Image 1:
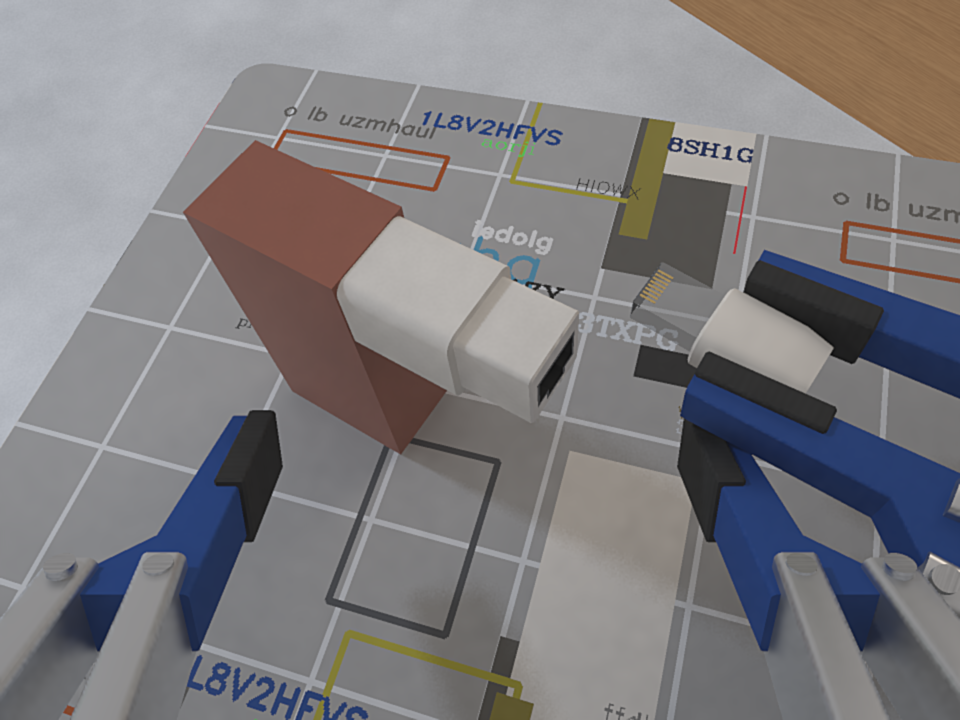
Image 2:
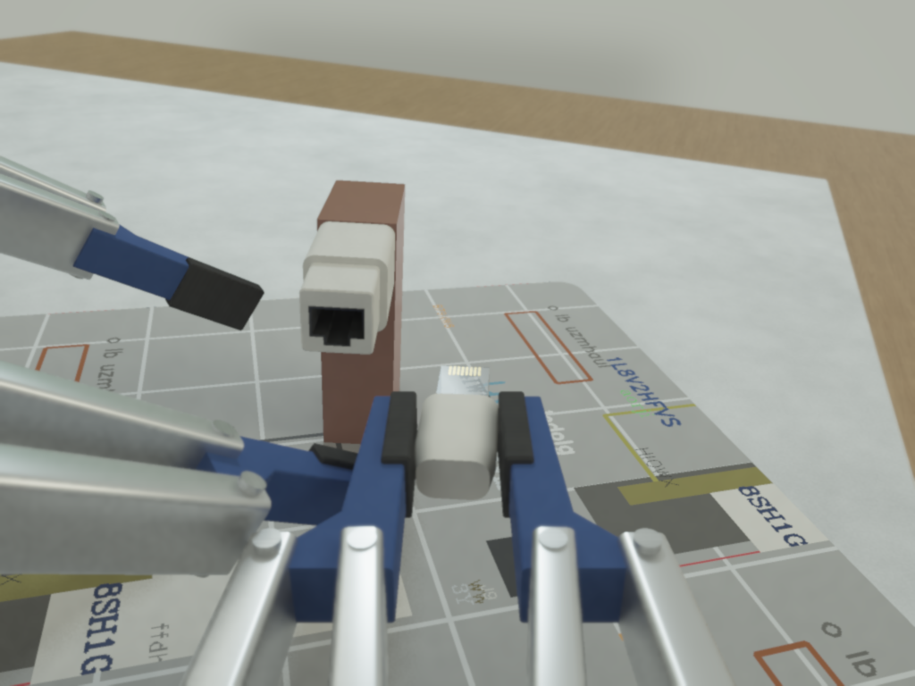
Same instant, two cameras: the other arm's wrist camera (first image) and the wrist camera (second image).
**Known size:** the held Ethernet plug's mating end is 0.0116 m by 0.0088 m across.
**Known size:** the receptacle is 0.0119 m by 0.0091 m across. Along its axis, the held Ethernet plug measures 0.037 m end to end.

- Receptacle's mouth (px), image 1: (555, 369)
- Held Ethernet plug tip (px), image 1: (645, 289)
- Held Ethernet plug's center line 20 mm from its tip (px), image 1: (731, 337)
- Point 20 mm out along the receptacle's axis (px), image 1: (655, 418)
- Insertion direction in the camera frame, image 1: [-0.84, -0.43, 0.33]
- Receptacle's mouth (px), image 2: (336, 322)
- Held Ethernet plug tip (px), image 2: (465, 377)
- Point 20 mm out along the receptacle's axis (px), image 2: (323, 365)
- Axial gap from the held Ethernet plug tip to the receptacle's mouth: 4 mm
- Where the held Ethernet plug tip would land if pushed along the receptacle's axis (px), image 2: (465, 370)
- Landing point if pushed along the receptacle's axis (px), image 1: (630, 282)
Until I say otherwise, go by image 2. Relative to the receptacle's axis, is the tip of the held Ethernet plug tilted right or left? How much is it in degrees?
4 degrees right
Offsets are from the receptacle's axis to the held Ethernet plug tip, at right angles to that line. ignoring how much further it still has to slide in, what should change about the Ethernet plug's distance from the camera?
make it closer
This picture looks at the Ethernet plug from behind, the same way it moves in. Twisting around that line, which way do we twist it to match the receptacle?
Clockwise.
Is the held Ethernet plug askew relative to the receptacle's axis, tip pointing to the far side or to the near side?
Near side
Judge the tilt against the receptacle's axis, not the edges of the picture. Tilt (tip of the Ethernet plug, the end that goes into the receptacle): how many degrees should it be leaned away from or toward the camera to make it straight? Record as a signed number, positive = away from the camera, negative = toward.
3°
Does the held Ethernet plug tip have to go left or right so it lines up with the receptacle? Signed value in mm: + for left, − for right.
32
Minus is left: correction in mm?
-32 mm
